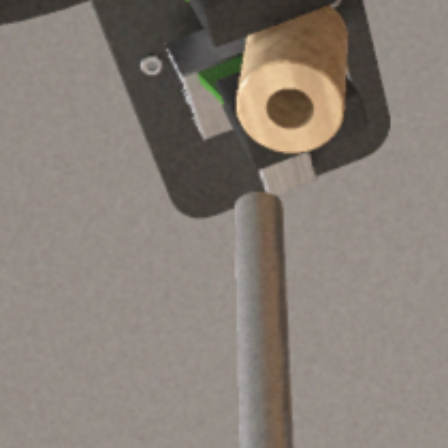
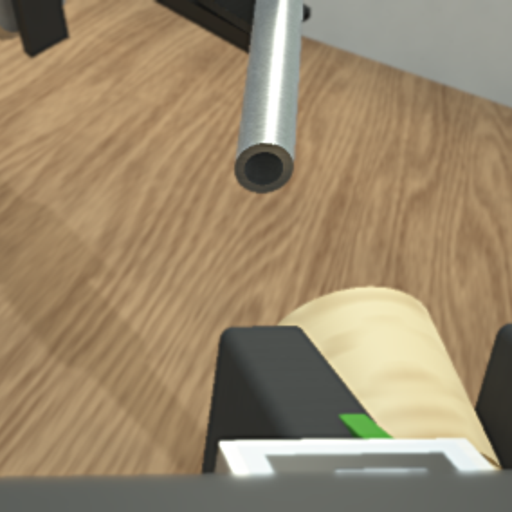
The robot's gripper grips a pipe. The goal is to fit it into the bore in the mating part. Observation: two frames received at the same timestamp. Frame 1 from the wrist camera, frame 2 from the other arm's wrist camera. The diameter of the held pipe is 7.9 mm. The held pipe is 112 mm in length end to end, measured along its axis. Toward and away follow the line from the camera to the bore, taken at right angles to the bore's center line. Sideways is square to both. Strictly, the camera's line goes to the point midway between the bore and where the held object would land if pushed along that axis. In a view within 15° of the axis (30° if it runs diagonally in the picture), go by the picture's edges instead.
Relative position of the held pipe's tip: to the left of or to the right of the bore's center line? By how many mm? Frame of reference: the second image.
1.3 mm left
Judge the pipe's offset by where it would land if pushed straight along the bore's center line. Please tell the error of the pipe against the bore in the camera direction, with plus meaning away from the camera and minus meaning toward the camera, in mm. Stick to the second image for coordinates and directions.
-3.5 mm
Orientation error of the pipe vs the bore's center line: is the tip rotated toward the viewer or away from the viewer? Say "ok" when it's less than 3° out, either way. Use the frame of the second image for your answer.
toward
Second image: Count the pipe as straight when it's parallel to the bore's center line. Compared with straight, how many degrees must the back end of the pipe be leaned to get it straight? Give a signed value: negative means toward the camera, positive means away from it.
-9°
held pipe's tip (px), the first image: (259, 206)
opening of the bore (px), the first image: (290, 108)
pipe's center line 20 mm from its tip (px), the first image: (262, 308)
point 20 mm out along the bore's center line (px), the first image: (282, 173)
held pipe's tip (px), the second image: (263, 168)
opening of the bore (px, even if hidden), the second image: (341, 348)
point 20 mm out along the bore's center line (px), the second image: (301, 240)
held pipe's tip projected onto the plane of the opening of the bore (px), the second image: (323, 334)
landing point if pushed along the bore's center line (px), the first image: (273, 98)
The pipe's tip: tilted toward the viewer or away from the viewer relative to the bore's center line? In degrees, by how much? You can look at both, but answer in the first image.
14° toward
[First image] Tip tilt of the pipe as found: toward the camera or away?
As found, the tip is tilted 14° toward the camera.
